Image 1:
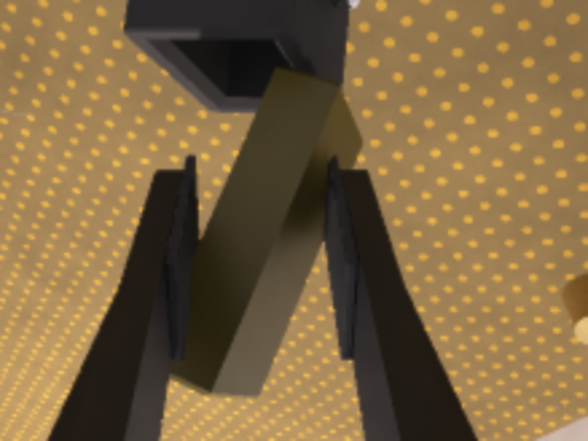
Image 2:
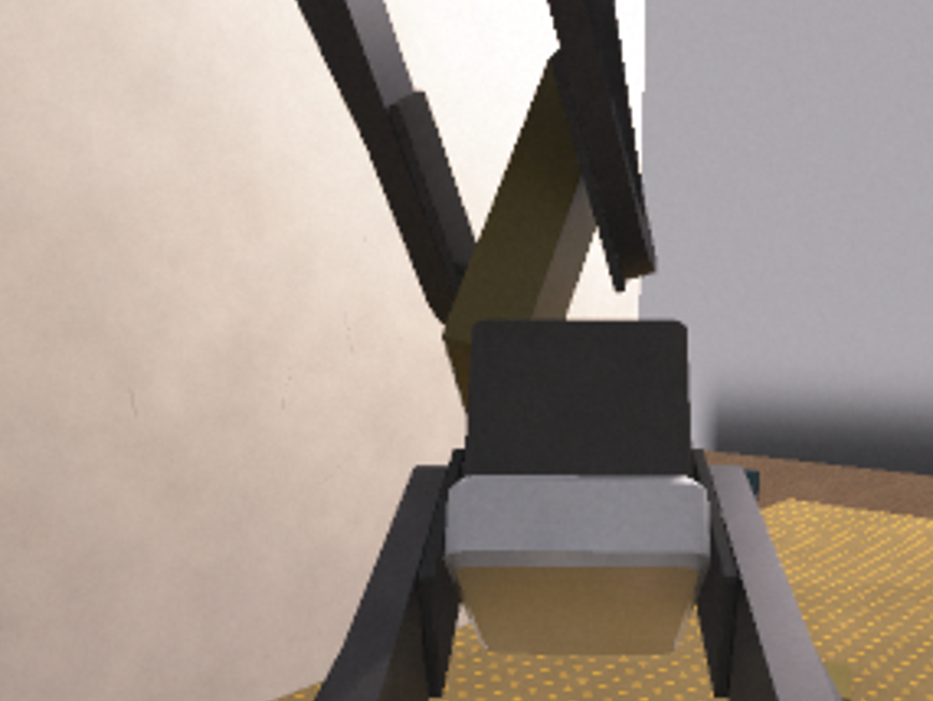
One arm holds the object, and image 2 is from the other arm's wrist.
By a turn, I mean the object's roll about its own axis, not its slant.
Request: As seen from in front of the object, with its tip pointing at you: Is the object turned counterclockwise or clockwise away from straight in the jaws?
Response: clockwise
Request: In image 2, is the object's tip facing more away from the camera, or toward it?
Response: toward
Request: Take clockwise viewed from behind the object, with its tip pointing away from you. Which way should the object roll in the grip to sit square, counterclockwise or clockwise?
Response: clockwise
